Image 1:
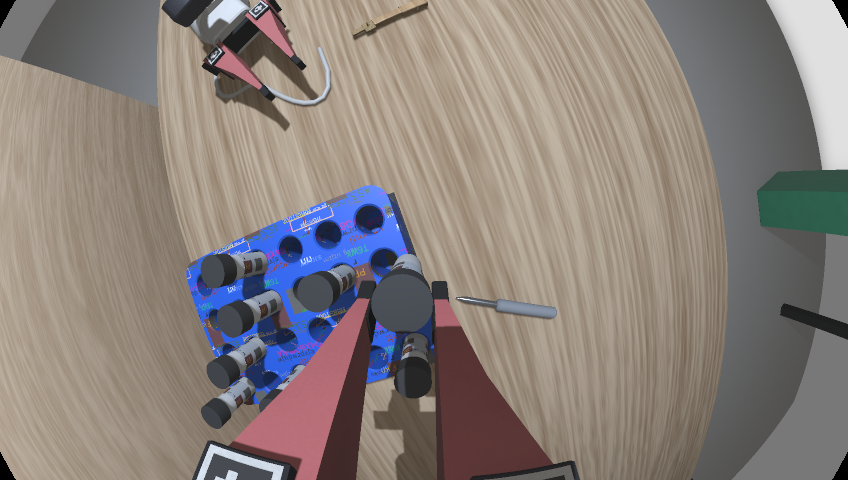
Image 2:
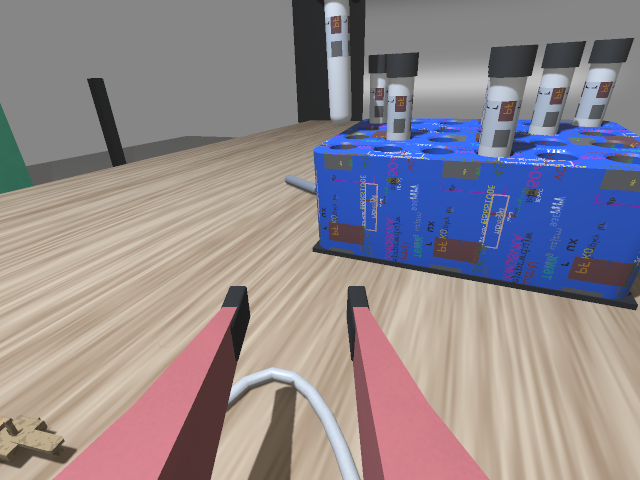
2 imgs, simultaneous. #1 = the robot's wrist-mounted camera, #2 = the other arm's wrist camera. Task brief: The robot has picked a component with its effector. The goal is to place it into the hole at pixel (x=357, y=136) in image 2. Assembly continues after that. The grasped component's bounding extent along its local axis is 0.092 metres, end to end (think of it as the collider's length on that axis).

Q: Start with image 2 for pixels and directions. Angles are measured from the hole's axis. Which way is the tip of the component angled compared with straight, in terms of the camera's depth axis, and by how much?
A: Toward the camera, 2°
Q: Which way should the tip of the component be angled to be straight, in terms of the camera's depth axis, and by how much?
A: Away from the camera, 2°
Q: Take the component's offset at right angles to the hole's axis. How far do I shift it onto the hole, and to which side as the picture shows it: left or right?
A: 11.8 mm to the right
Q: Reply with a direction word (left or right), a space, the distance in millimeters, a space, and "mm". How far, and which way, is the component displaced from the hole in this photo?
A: left 11.8 mm
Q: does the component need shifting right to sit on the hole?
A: yes
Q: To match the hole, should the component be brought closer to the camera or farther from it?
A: Closer
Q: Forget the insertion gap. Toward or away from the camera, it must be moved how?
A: Toward the camera
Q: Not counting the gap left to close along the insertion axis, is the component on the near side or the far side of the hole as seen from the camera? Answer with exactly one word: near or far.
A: far
